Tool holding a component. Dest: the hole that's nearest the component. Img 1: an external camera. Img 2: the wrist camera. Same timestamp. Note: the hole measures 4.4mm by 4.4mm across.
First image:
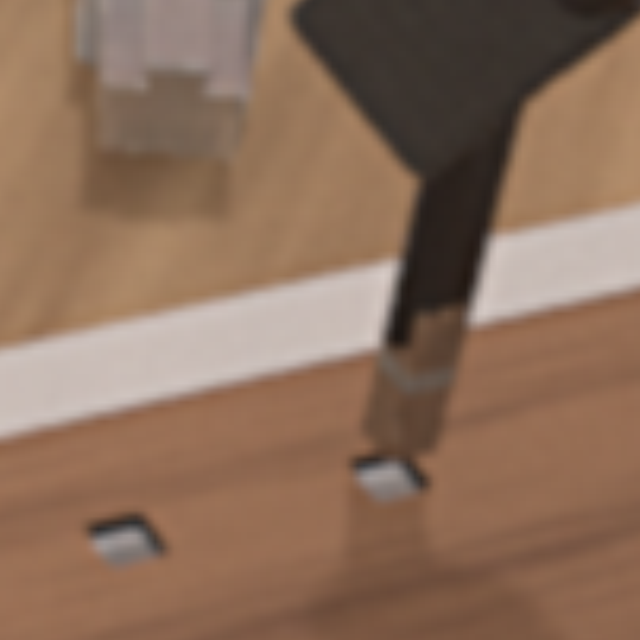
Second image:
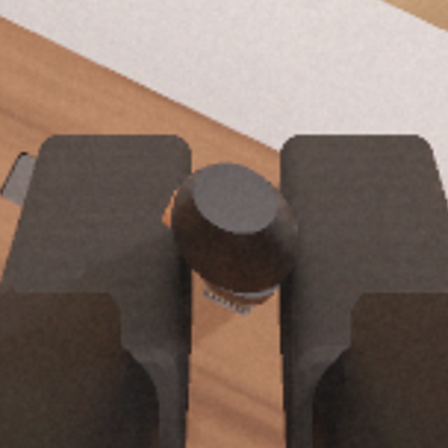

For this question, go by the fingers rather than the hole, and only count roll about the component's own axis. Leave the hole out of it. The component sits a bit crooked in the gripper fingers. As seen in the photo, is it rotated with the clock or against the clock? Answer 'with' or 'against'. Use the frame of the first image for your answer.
with
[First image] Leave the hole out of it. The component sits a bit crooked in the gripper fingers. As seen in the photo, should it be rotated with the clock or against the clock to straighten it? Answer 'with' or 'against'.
against
